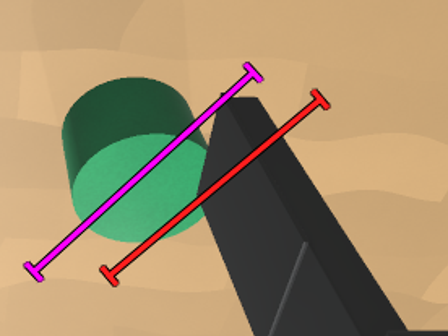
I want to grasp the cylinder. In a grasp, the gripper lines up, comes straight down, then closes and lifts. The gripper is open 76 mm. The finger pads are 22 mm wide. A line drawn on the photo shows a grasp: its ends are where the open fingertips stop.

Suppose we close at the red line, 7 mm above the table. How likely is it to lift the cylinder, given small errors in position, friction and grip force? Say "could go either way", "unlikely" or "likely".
unlikely
